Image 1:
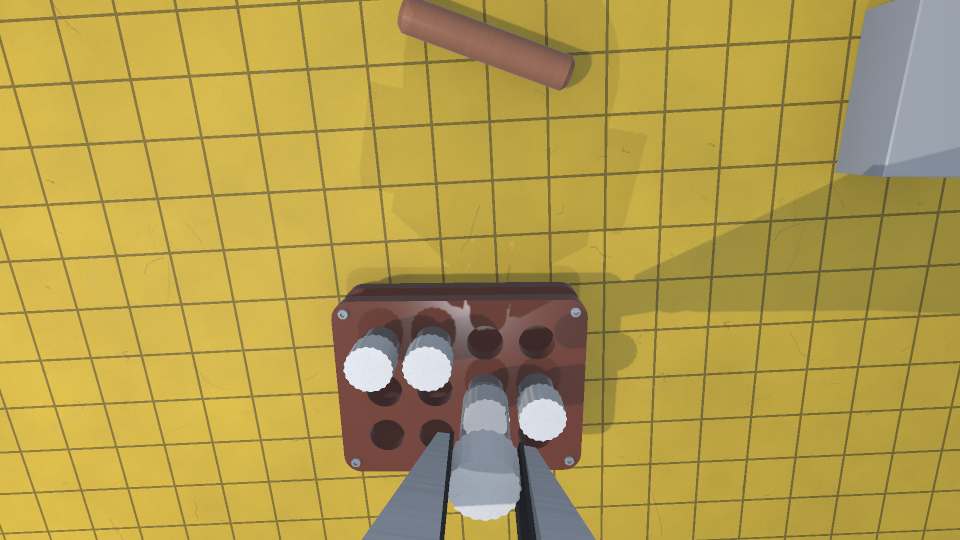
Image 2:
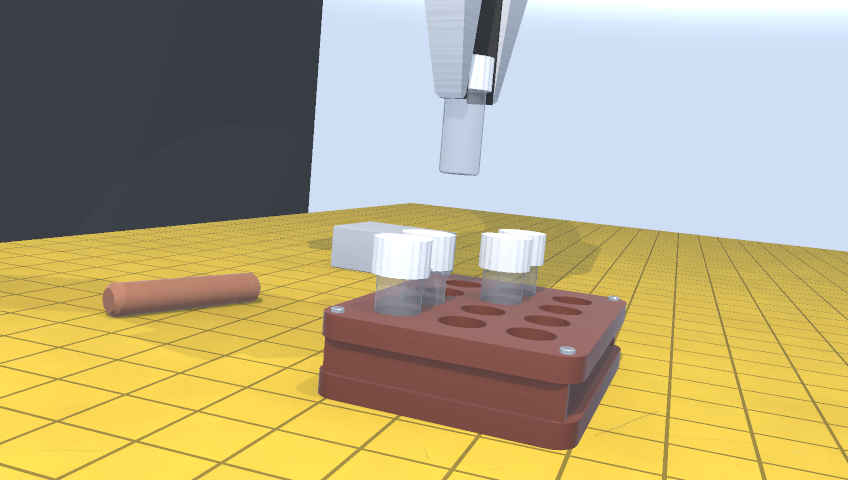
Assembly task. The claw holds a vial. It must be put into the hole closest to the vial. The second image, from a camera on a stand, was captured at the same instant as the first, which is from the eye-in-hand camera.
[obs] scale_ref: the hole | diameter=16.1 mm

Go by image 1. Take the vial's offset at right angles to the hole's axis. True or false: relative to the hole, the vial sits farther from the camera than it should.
True
